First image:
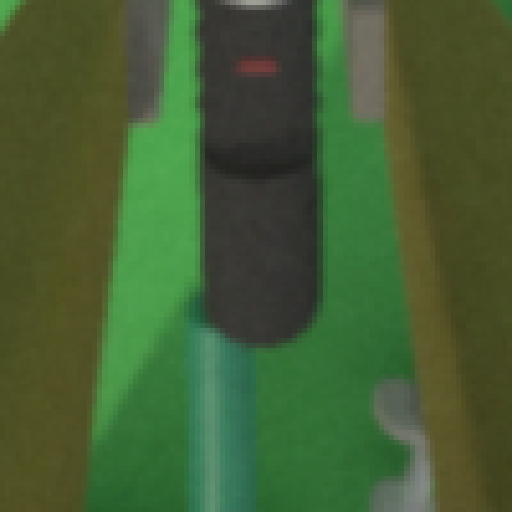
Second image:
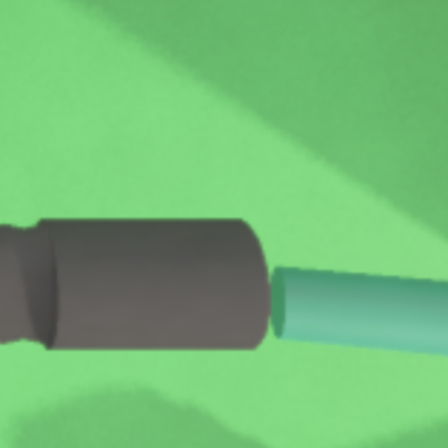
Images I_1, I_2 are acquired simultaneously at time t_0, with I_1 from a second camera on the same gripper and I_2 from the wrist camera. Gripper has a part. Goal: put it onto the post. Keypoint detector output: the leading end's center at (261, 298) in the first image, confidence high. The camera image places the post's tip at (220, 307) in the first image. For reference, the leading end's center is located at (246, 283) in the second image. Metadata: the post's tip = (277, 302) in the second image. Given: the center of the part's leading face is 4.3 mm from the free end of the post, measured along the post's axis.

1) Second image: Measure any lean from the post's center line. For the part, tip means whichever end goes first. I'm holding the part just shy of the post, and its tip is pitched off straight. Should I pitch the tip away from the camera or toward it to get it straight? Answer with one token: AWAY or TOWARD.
TOWARD
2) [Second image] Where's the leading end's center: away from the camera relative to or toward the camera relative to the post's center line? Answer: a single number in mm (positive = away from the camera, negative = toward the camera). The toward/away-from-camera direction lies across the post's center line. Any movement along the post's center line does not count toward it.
-6.6
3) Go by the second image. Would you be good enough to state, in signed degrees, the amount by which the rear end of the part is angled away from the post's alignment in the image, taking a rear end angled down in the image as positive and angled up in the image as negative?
+5°
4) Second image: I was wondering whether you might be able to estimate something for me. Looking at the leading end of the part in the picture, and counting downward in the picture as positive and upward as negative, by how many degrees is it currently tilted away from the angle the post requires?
-5°
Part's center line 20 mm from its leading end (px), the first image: (258, 140)
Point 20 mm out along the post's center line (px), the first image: (217, 133)
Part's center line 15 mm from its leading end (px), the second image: (98, 283)
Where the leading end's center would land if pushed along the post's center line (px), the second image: (292, 287)
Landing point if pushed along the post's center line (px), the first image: (262, 337)
